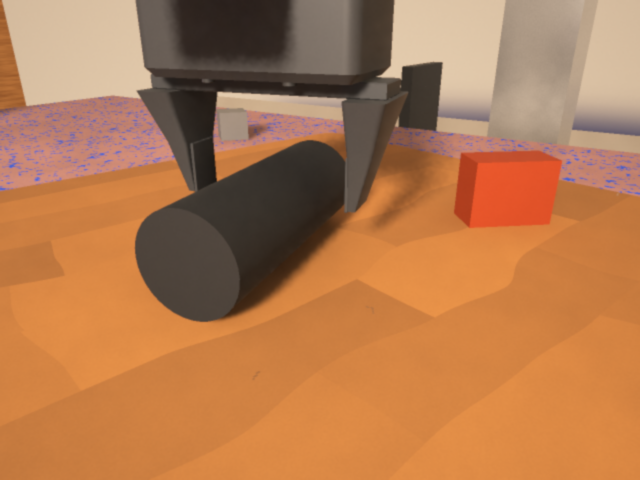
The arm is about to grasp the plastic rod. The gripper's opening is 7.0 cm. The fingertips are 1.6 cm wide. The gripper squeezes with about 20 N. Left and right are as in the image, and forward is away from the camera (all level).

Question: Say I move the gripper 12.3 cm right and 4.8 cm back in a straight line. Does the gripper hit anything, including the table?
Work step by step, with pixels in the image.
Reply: Path of the gripper's tip: [275, 196] to [612, 240]
Height above the table: 2.4 cm to 2.4 cm
After 1.6 cm, a finger hits the plastic rod at [228, 196].
Answer: Yes.
